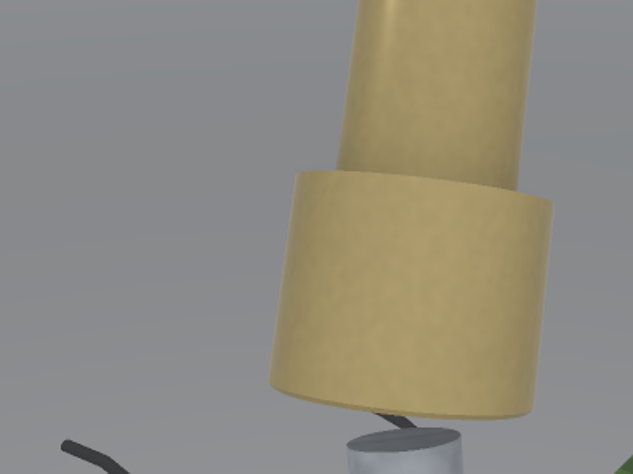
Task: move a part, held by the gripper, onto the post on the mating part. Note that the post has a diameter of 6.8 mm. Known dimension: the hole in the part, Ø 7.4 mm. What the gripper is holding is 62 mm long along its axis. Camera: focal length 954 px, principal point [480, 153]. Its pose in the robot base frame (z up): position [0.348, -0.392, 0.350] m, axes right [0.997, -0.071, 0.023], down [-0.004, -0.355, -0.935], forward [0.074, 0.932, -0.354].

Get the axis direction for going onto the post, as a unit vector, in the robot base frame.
[0.06, -0.44, -0.90]
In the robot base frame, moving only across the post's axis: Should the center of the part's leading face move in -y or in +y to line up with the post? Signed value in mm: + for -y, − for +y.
+0.1
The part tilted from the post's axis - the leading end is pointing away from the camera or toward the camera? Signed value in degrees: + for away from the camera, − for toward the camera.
-2
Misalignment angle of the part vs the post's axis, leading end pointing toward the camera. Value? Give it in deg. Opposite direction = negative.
+2
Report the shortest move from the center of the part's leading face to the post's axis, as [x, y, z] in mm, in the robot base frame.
[0.0, -0.1, 0.0]
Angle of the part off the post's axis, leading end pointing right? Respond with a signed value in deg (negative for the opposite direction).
-11
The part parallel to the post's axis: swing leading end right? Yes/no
yes
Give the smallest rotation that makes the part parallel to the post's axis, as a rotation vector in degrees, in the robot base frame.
[2, -10, 5]
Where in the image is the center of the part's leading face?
[401, 397]
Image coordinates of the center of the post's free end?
[404, 439]
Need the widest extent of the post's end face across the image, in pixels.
115 px
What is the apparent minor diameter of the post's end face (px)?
23 px
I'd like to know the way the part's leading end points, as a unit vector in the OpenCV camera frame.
[-0.11, 0.99, -0.13]
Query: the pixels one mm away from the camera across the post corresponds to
3.4
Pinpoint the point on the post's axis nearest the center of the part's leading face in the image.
[401, 397]
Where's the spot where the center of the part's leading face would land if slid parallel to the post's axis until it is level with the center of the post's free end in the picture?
[404, 439]
